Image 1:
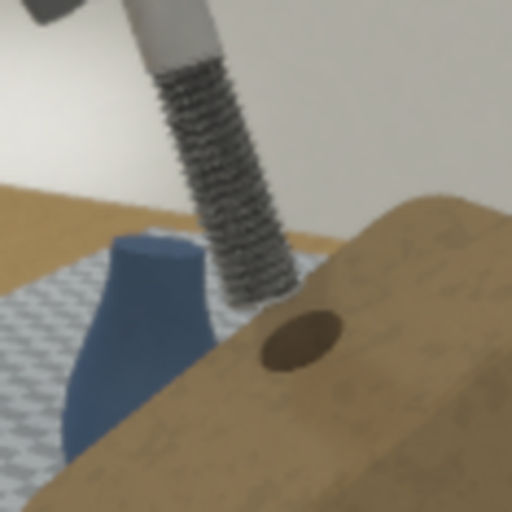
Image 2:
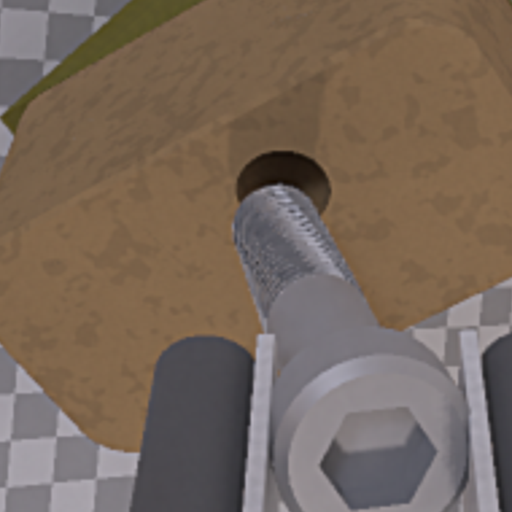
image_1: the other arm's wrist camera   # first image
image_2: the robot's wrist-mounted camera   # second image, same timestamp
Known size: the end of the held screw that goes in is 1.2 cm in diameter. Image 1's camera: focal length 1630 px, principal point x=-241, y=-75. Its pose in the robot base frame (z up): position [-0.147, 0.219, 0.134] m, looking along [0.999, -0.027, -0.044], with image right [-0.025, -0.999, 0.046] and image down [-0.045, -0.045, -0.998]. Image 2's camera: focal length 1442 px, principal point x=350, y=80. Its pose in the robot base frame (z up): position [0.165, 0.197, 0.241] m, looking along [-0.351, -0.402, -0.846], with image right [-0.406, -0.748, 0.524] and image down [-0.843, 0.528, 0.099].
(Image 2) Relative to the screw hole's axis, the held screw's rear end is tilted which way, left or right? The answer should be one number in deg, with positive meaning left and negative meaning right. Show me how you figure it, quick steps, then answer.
Leading end at x=275, y=226
50 mm back along its center line: x=340, y=373
If it were straight, that would be at x=254, y=500
The difference has a component of 76.3 px right
At about 9.75 px/mm, that's 76.3 / 9.75 = 7.8 mm
Its rear end leans asin(7.8 / 50) = 9° that way, so its leading end points left
=> -9

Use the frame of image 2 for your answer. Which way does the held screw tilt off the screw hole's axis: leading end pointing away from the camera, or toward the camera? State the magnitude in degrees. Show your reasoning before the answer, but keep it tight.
Leading end at x=275, y=226
50 mm back along its center line: x=340, y=373
If it were straight, that would be at x=254, y=500
The difference has a component of 111.5 px toward the camera
At about 7.38 px/mm, that's 111.5 / 7.38 = 15.1 mm
Its rear end leans asin(15.1 / 50) = 18° that way, so its leading end points away from the camera
=> Away, 18°
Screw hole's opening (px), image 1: x=300, y=340
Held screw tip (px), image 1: x=265, y=297
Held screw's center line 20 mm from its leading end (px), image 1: x=220, y=165
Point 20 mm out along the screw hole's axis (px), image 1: x=229, y=233
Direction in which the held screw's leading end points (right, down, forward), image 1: [0.31, 0.95, -0.04]
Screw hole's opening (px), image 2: x=283, y=190
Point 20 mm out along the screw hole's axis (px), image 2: x=277, y=277
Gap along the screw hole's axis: 8.6 mm
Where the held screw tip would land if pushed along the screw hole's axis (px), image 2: x=277, y=191
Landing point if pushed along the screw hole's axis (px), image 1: x=295, y=343

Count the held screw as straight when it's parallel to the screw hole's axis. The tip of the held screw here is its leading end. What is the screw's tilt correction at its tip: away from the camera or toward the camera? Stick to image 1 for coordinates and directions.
The tip needs 13° away from the camera.
